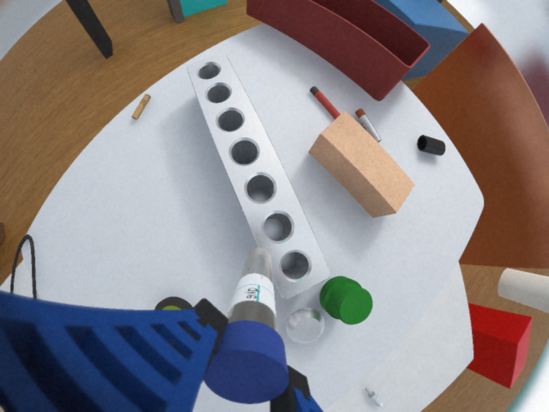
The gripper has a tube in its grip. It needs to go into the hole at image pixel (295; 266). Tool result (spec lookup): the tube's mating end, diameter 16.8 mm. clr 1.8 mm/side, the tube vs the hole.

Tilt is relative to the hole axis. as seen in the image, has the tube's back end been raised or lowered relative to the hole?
it's been lowered.

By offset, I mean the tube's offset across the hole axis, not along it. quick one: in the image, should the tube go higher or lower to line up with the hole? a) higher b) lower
b

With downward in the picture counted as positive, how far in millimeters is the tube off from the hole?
-6.1 mm

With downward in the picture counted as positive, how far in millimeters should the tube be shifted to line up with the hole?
+6.1 mm

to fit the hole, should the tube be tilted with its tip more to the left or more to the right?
left

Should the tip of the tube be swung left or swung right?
It should be swung left.

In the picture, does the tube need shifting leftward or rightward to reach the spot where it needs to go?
It needs shifting rightward.

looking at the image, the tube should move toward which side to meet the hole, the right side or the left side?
the right side

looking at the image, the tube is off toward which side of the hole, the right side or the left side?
the left side
